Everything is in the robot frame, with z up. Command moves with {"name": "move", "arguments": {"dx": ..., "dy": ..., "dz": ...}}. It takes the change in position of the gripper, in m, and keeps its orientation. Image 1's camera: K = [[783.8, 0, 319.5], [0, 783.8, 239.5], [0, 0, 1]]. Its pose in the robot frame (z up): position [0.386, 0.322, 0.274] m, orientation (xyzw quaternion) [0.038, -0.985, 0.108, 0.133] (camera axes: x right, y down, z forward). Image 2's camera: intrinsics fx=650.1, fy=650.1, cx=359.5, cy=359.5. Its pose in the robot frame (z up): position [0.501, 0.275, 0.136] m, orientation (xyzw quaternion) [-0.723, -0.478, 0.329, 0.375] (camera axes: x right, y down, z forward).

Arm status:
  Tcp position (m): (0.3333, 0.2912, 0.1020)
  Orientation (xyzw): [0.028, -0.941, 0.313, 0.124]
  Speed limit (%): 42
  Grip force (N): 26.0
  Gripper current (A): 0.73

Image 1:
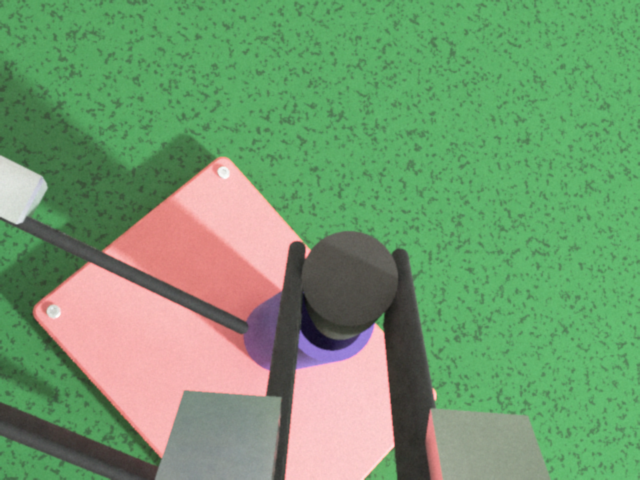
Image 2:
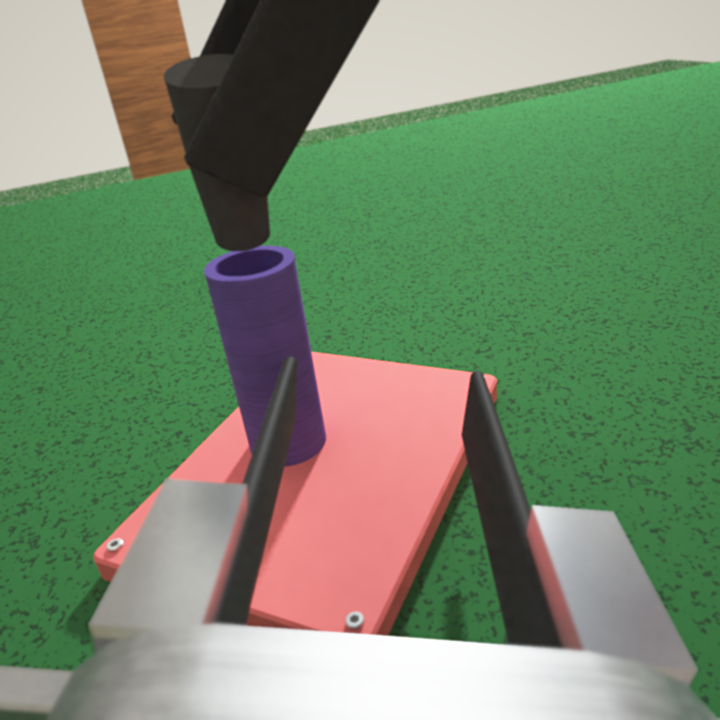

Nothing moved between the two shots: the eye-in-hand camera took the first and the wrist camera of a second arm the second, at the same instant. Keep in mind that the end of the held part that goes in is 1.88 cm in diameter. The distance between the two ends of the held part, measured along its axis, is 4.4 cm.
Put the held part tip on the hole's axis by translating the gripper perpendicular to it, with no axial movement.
{"name": "move", "arguments": {"dx": 0.0001, "dy": 0.0002, "dz": 0.0000}}
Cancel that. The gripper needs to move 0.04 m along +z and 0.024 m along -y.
{"name": "move", "arguments": {"dx": 0.0000, "dy": -0.0240, "dz": 0.0400}}
